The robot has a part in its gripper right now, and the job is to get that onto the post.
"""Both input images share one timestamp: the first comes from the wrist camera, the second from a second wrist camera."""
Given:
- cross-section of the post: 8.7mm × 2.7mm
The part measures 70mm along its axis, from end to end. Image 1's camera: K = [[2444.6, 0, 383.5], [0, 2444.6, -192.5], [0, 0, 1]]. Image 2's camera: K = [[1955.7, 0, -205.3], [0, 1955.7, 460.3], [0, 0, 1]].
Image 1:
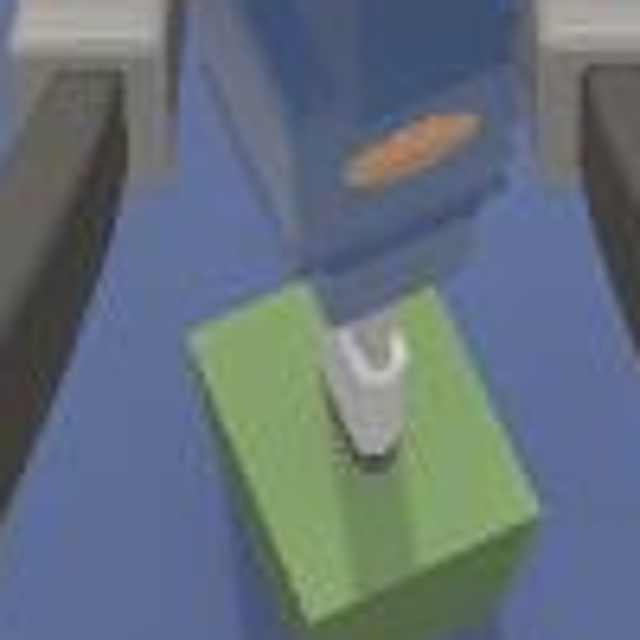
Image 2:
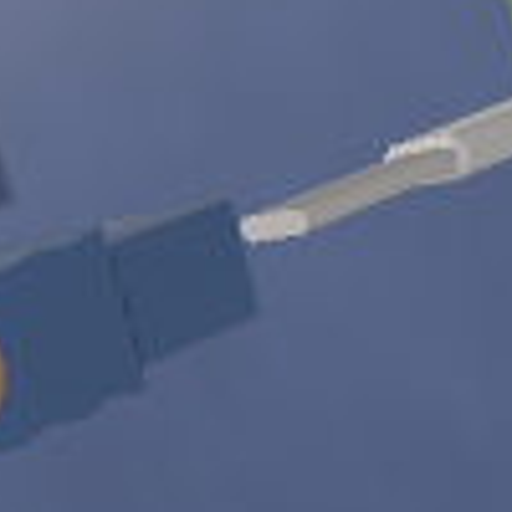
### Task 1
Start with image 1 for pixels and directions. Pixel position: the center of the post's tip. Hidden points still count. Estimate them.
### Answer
[365, 250]
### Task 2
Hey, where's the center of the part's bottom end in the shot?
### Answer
[352, 192]
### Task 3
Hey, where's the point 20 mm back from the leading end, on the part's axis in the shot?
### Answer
[353, 109]
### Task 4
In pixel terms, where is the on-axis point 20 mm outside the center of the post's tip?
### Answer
[367, 177]
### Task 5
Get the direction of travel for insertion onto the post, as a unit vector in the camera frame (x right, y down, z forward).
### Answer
[-0.01, 0.42, 0.91]
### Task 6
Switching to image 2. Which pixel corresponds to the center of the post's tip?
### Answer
[273, 225]
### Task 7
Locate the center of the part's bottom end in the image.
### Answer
[179, 268]
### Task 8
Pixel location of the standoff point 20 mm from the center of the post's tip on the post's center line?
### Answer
[137, 281]
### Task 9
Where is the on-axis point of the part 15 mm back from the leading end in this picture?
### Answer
[72, 312]
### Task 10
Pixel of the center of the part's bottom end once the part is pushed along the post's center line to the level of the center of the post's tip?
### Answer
[264, 232]
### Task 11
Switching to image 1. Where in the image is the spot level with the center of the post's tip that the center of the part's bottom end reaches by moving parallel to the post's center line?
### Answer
[352, 238]
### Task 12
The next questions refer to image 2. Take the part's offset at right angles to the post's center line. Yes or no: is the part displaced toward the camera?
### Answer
No
